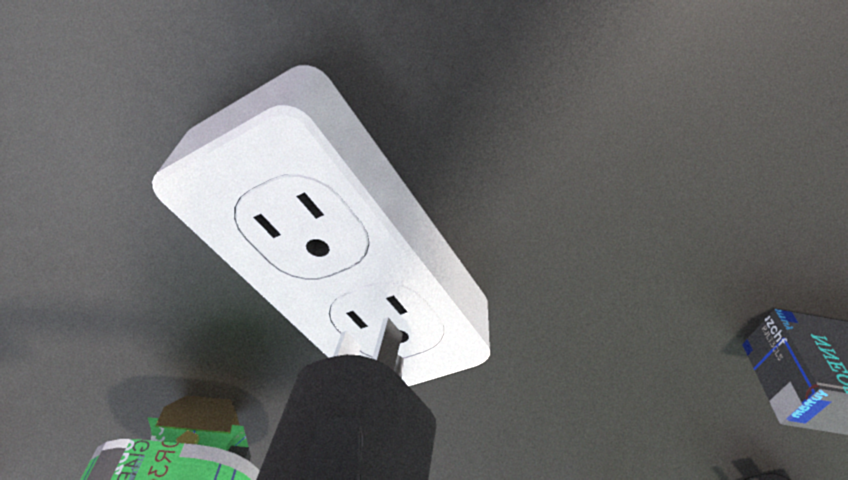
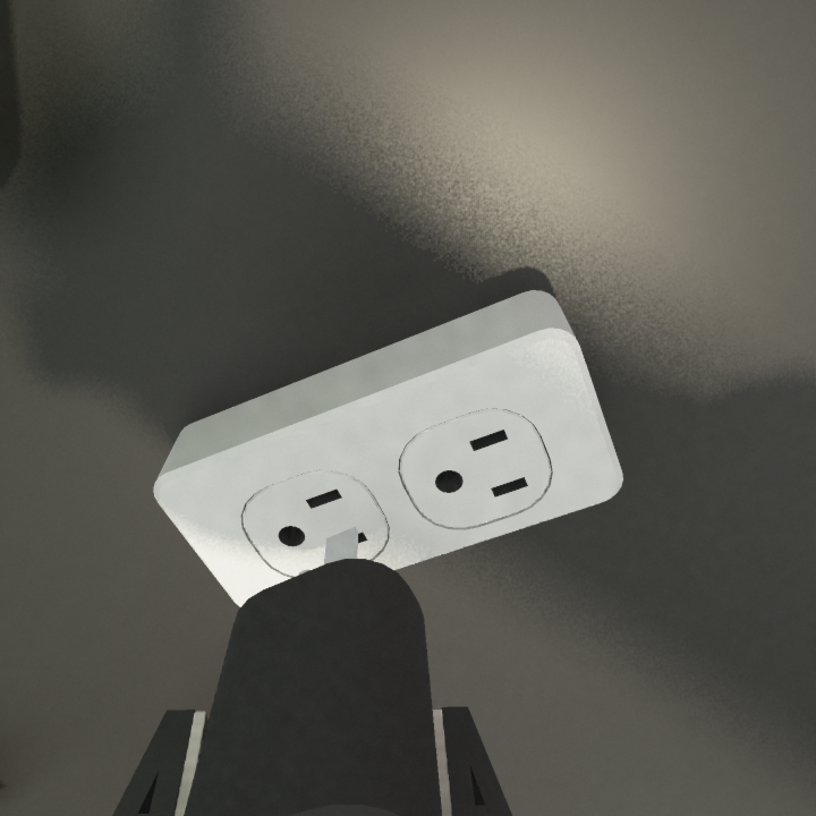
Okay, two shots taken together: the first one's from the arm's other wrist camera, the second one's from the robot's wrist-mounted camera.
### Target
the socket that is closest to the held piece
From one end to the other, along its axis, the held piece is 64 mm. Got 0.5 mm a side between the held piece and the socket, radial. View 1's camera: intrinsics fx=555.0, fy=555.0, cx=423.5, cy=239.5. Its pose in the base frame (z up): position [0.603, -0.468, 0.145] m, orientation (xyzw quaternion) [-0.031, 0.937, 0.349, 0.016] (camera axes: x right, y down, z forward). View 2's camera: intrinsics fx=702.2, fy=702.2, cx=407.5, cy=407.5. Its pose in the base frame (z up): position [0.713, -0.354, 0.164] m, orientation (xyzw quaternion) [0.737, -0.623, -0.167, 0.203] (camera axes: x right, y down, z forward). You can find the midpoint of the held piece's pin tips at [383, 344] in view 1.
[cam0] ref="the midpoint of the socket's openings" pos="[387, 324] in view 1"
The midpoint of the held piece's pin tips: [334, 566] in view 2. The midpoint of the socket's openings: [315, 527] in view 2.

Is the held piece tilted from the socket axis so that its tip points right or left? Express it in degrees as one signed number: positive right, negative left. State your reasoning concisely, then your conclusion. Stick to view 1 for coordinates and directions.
Tip at [383, 344]
20 mm back along its center line: [364, 414]
If it were straight, that would be at [374, 416]
The difference has a component of 9.2 px left
At about 4.52 px/mm, that's 9.2 / 4.52 = 2.0 mm
Its rear end leans asin(2.0 / 20) = 6° that way, so its tip points right
Answer: 6
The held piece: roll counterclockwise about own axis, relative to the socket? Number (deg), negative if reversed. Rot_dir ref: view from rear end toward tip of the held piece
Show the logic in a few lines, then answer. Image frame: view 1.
Across its tip, its midline runs from [361, 351] to [407, 337]
Matched to the socket, that would run from [360, 350] to [407, 338]
So it's rolled about 1° counterclockwise
Answer: 1
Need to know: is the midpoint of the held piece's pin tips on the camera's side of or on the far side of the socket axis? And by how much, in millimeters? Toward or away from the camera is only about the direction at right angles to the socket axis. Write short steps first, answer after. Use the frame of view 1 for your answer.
View 1: tip at [383, 344], socket at [387, 324]
View 2: tip at [334, 566], socket at [315, 527]
Let g be the gap along the axis, d the offset away from view 1's camera, and s the offset to the right in view 1
s ≈ -0.2 mm
In view 1 it looks 5.1 mm out along the axis: 0.76 g + 0.65 d = 5.1
In view 2 it looks 4.9 mm across the axis (right is positive): -1.0 d - 0.06 s = 4.9
Solving: g = 10.9 mm, d = -4.9 mm
Answer: camera's side, 4.9 mm
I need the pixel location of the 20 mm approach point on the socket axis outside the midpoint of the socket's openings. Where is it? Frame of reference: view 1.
[378, 387]
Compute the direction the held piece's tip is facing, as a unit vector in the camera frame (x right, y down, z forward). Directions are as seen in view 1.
[0.15, -0.63, 0.76]
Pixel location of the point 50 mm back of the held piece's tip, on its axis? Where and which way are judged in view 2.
[315, 793]
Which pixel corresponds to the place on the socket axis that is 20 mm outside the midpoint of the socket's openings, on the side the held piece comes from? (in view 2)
[304, 596]
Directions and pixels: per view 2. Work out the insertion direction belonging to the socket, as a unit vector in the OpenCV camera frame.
[-0.01, -0.51, 0.86]
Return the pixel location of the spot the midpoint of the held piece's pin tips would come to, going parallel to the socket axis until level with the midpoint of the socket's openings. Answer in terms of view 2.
[338, 531]
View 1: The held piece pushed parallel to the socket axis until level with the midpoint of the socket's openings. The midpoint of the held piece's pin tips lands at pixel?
[388, 311]
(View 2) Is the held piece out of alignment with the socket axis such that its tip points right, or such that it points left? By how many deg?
left, 1°
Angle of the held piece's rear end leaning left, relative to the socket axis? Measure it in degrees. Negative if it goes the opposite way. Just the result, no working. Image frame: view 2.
-1
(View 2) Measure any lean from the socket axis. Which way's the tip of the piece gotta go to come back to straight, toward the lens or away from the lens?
Toward
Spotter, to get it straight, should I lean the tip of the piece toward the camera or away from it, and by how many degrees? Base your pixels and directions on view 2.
Toward the camera, 6°
